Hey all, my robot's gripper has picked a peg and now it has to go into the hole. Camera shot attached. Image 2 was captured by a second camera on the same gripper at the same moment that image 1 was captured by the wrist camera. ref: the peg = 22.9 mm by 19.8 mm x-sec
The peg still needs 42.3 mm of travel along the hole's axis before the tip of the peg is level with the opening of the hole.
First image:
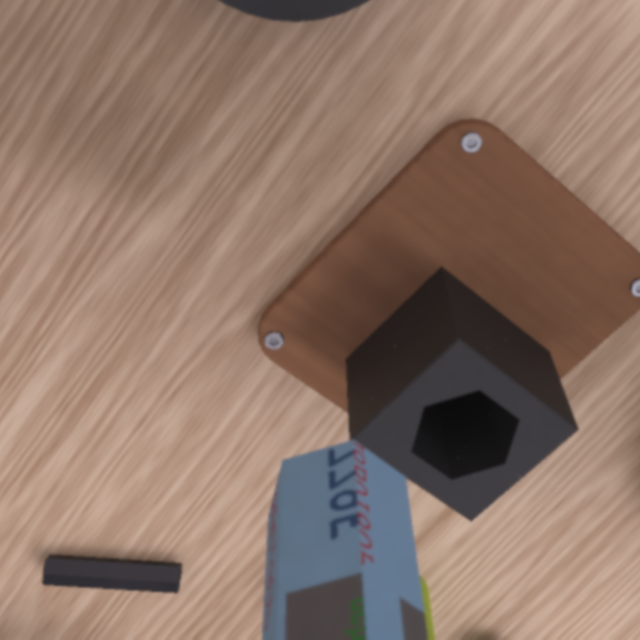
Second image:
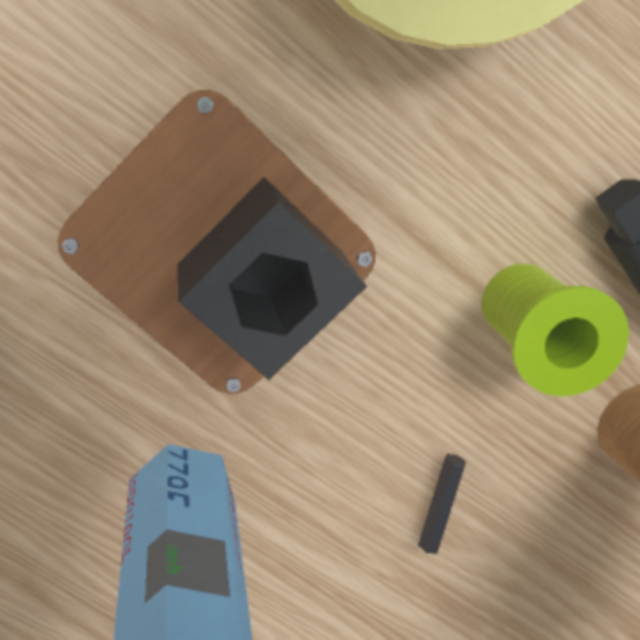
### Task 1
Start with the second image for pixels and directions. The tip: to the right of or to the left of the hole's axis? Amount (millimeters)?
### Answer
left, 29 mm

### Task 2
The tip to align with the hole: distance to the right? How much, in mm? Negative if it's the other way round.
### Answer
29

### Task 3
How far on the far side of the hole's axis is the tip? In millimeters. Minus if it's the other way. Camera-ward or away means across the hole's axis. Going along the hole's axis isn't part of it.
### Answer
22

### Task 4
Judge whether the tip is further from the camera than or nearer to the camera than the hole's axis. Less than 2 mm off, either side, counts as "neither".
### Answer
further

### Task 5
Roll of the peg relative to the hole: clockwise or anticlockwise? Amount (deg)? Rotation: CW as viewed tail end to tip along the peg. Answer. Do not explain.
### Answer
clockwise, 2 degrees

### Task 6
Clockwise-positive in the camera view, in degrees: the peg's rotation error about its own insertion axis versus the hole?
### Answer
2°

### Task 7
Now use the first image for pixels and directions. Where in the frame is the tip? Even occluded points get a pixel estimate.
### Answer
(336, 496)

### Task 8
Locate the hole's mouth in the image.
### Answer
(465, 435)

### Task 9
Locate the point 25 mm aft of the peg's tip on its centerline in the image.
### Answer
(341, 625)

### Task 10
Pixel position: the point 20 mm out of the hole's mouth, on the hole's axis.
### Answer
(479, 503)

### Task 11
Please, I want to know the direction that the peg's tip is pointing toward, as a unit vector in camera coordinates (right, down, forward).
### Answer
[-0.09, -0.41, 0.91]

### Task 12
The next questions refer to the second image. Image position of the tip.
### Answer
(182, 490)

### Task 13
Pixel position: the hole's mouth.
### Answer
(273, 294)

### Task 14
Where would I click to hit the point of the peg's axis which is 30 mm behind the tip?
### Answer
(184, 596)

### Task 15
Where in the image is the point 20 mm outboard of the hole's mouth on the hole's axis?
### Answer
(285, 326)

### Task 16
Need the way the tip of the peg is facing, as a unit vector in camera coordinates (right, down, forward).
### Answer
[-0.06, -0.26, 0.96]

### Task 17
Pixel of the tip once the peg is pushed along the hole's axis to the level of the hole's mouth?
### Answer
(179, 391)

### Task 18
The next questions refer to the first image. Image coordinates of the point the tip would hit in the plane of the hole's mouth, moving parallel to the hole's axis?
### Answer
(333, 346)

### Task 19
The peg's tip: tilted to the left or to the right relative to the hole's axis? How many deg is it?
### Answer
left, 1 degree
